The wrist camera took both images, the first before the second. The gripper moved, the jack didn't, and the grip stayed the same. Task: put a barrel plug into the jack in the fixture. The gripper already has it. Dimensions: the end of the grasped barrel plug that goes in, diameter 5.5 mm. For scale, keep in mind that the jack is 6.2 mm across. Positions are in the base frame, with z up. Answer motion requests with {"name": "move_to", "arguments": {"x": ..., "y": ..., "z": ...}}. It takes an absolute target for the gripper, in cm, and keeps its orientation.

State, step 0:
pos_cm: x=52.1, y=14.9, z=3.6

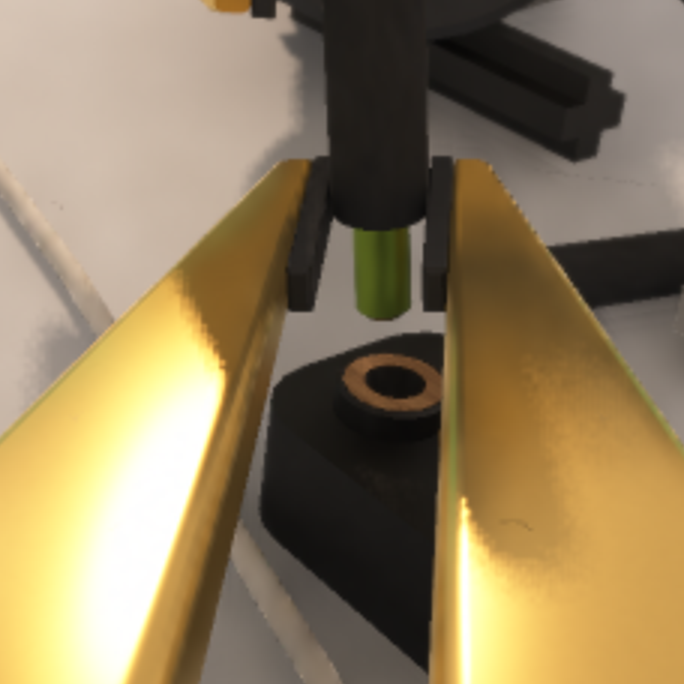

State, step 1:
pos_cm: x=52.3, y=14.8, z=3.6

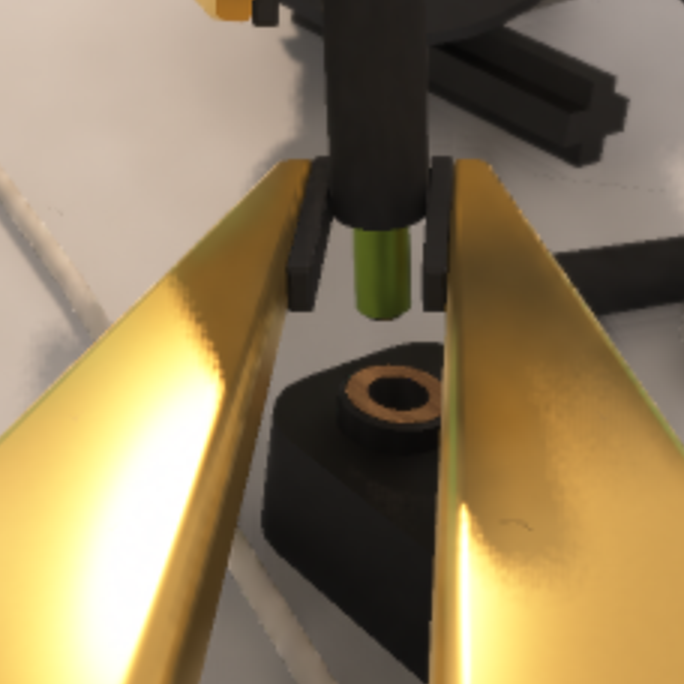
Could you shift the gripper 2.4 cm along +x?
{"name": "move_to", "arguments": {"x": 54.7, "y": 14.8, "z": 3.6}}
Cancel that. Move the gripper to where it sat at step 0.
{"name": "move_to", "arguments": {"x": 52.1, "y": 14.9, "z": 3.6}}
